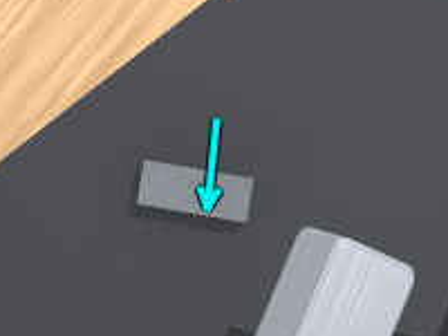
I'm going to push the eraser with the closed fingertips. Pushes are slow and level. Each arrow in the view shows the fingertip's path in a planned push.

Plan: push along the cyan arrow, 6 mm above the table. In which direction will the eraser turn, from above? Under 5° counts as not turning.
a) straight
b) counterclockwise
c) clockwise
c
